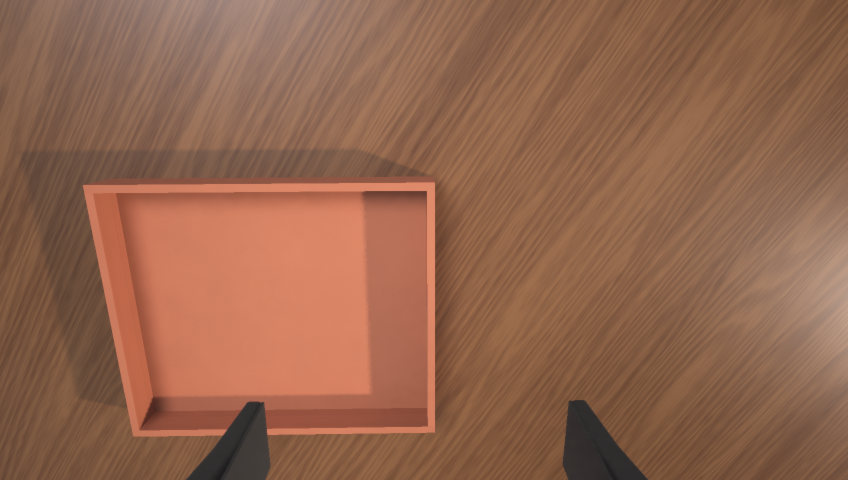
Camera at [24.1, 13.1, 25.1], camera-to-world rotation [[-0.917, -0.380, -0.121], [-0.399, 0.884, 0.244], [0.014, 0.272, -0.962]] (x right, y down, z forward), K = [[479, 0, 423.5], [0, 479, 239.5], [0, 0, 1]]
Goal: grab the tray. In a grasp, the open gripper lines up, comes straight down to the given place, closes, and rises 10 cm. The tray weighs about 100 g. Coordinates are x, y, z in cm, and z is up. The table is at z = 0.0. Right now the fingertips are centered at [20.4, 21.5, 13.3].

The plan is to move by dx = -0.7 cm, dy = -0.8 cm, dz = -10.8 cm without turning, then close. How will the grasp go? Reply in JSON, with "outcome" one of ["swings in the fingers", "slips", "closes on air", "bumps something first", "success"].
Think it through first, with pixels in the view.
Open fingertips: [350, 284] and [520, 284]
Their height above the table: 2.5 cm
Way in: clear.
Between the pads: nothing. They close 0.5 cm short of it.
Answer: {"outcome": "closes on air"}

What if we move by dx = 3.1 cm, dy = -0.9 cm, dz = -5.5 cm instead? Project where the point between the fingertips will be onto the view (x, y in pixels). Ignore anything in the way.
[352, 293]

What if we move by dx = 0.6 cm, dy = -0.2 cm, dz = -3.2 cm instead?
[403, 365]
